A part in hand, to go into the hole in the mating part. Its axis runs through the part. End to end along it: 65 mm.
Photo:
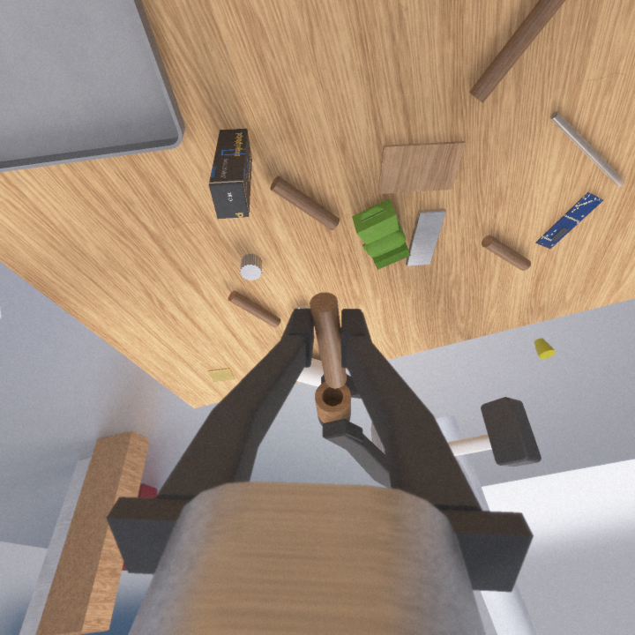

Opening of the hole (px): (332, 395)
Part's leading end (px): (335, 378)
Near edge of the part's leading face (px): (336, 388)
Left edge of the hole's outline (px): (322, 396)
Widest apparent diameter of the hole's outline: 21 px
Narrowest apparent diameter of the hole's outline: 19 px
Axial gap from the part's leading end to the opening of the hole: 28.8 mm
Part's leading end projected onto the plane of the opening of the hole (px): (337, 400)

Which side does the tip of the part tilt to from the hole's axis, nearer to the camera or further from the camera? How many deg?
Nearer, 4 degrees

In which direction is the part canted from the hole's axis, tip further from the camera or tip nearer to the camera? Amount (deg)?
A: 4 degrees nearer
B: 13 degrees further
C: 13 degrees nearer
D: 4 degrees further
A

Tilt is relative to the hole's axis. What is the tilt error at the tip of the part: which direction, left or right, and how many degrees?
Right, 3°

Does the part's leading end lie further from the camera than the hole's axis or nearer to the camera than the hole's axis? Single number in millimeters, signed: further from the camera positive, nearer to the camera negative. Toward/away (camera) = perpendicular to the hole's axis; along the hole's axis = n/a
-3.1

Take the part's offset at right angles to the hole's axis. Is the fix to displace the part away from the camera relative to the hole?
Yes

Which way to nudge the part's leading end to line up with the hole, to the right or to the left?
Left

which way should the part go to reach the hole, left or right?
left
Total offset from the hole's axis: 4.1 mm
